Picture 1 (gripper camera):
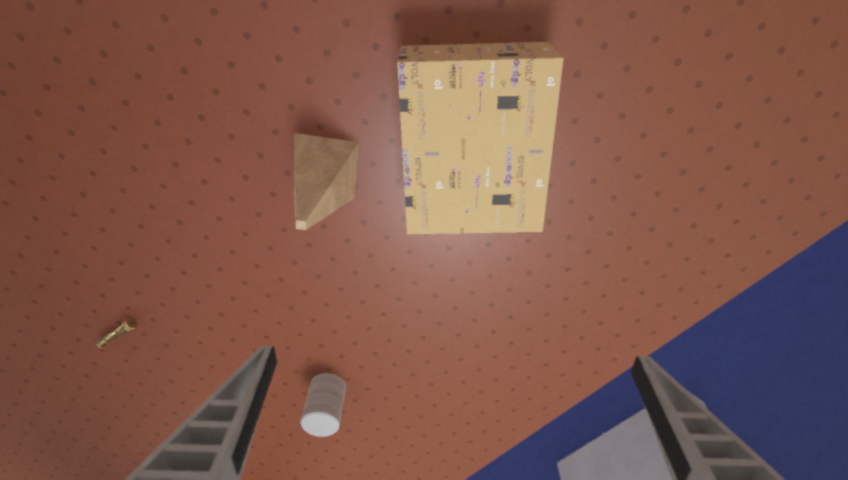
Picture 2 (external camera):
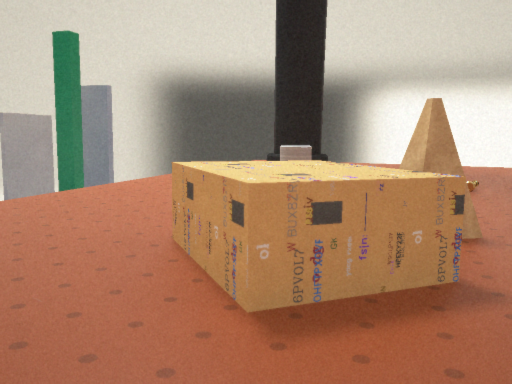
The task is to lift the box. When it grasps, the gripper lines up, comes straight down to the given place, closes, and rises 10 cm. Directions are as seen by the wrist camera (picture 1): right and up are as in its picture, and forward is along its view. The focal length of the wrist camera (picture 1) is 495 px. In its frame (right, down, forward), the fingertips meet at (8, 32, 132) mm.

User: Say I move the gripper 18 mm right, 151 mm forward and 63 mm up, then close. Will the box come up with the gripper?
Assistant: Yes.
